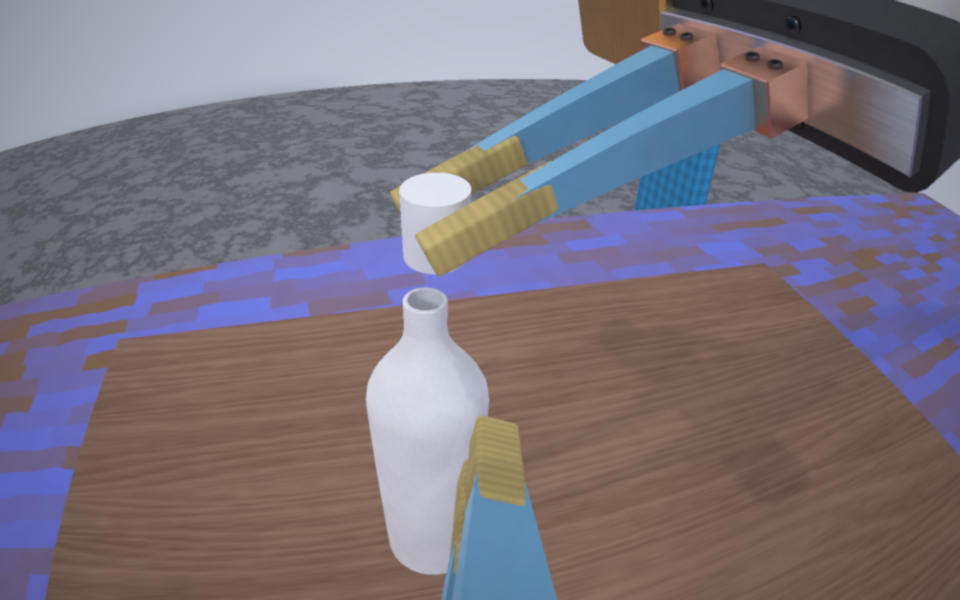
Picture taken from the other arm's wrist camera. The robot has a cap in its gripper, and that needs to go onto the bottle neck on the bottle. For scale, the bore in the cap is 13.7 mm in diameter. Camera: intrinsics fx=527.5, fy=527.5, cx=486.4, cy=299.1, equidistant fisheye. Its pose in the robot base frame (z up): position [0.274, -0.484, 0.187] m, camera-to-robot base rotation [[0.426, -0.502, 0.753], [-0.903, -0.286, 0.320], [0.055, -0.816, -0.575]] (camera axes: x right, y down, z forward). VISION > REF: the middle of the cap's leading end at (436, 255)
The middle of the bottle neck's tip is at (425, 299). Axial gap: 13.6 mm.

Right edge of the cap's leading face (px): (469, 254)
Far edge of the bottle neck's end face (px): (425, 287)
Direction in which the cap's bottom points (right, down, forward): [-0.04, 0.76, 0.65]
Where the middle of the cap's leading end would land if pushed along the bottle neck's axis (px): (436, 299)

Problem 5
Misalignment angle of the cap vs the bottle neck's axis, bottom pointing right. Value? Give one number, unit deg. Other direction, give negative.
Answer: +1

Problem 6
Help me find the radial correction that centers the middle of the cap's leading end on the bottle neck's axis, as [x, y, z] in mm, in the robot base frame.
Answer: [-1.4, 2.6, 0.0]

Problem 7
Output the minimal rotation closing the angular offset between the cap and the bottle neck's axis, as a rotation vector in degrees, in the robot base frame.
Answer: [-2, 5, 0]

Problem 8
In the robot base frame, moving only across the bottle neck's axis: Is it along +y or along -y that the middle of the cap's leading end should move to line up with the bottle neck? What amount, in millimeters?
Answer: +y, 2.6 mm

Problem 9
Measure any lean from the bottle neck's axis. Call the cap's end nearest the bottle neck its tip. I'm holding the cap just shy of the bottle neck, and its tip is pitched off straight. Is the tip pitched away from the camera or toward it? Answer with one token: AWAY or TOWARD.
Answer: AWAY

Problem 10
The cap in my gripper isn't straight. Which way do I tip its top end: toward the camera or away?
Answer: Away from the camera.

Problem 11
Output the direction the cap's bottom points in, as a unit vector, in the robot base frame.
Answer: [0.09, 0.03, -1.00]
